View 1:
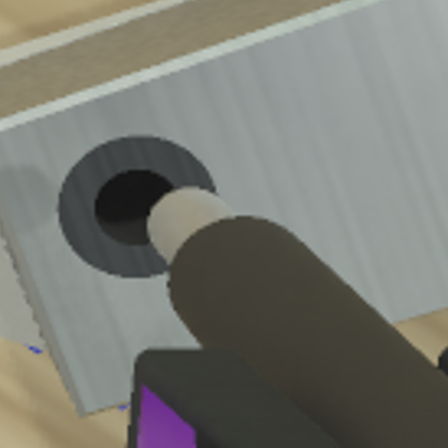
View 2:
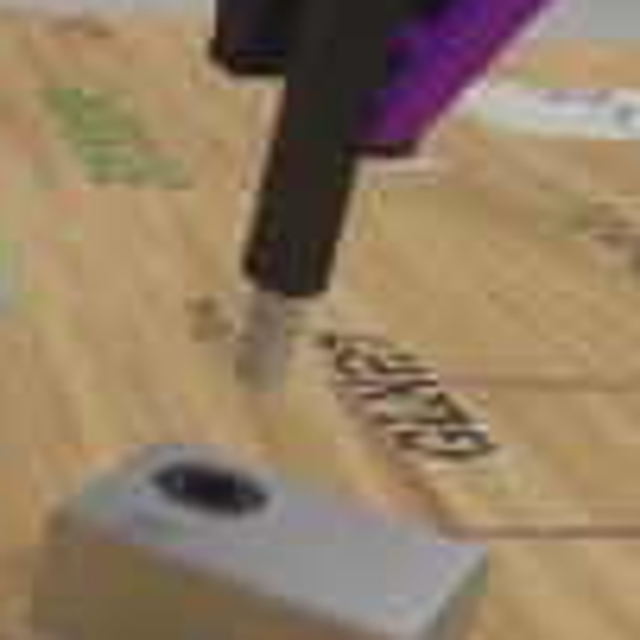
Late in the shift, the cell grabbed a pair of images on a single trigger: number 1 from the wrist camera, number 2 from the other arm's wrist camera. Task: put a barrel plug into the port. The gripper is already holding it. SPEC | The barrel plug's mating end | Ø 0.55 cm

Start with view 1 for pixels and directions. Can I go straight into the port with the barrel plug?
Not yet. Shift the barrel plug 3.1 mm down in the image. Then slide it straight in.
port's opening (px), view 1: x=136, y=207
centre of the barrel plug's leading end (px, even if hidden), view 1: x=185, y=221
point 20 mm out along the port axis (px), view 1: x=214, y=310
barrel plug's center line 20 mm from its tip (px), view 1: x=294, y=340
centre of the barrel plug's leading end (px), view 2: x=257, y=381
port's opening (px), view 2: x=209, y=489
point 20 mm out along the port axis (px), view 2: x=252, y=303
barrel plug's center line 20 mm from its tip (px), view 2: x=305, y=191
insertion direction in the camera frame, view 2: [-0.16, 0.94, 0.30]
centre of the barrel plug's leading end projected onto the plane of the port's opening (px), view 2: x=233, y=485
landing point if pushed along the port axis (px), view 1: x=143, y=169
